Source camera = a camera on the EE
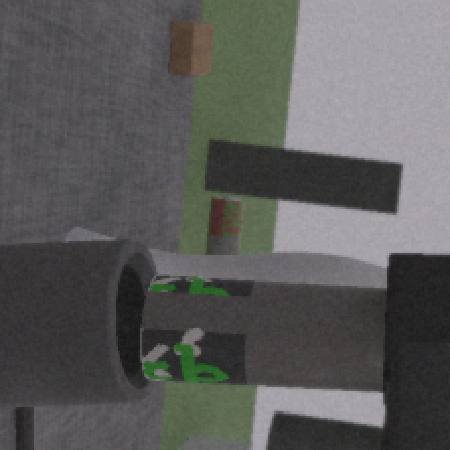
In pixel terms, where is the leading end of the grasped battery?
(152, 327)
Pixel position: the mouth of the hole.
(140, 320)
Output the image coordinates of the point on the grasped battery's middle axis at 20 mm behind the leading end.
(268, 333)
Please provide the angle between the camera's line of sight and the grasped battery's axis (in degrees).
76°
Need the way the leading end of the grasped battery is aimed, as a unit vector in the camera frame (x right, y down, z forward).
[-1.00, -0.06, -0.05]
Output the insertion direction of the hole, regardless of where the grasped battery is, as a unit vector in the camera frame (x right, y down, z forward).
[-1.00, 0.04, 0.02]
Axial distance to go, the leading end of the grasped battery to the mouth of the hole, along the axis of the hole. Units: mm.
1.6 mm
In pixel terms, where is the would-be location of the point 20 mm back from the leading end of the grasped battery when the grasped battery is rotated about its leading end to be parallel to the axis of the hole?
(267, 322)
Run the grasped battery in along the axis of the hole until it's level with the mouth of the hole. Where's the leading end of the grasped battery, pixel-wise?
(143, 327)
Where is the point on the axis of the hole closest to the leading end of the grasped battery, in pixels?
(149, 319)
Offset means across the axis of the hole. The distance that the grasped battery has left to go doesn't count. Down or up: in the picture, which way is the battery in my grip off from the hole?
down
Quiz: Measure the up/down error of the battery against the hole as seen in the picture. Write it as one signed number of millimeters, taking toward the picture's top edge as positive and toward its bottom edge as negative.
-1.2 mm
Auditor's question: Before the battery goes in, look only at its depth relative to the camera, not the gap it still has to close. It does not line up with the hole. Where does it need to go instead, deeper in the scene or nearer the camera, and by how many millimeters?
Nearer the camera, 1.6 mm
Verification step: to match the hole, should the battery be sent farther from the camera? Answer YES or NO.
NO
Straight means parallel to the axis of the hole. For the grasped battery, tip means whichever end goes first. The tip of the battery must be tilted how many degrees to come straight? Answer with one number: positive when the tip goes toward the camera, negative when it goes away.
-4°
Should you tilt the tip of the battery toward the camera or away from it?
away
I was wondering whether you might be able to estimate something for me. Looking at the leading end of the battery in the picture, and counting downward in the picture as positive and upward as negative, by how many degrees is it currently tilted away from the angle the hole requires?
-6°
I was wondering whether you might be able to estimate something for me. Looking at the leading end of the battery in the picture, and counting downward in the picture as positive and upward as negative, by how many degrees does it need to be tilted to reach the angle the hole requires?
+6°
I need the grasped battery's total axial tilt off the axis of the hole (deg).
7°
